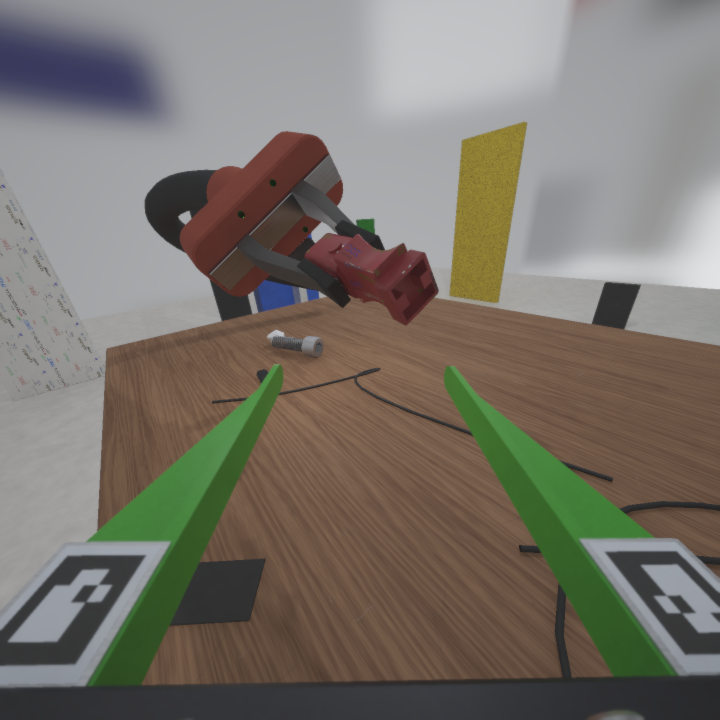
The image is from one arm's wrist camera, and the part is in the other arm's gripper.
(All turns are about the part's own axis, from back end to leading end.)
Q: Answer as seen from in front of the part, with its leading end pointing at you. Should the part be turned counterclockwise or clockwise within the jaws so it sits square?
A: Counterclockwise
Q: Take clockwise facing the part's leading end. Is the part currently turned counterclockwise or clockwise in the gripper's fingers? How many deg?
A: 3 degrees clockwise
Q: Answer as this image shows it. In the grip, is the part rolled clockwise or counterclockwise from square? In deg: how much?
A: 3 degrees clockwise
